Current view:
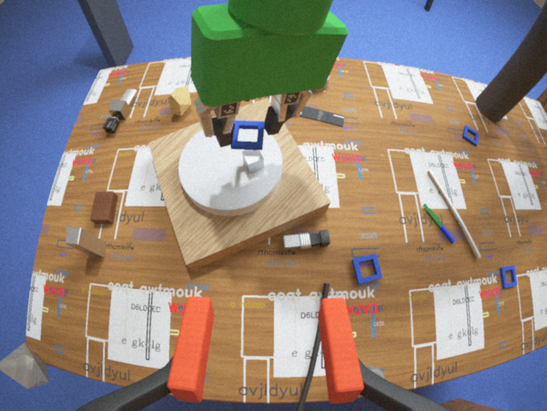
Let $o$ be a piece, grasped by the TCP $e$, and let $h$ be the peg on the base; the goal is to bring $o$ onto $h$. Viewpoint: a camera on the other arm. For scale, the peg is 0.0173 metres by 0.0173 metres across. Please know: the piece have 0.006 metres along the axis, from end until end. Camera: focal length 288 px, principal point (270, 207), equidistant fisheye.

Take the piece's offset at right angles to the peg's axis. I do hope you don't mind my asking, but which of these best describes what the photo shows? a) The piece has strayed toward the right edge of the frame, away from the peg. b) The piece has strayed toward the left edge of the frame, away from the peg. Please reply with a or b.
b

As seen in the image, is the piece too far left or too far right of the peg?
Too far left

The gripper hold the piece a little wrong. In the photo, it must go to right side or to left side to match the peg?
Right side

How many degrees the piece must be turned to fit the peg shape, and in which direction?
28° counterclockwise

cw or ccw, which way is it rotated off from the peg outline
cw

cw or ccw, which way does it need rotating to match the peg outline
ccw

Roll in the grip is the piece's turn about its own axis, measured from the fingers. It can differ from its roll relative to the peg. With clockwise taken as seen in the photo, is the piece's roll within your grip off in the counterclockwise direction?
No

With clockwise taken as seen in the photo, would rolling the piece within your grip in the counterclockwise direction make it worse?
No

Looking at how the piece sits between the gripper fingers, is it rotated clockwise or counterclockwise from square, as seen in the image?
Clockwise
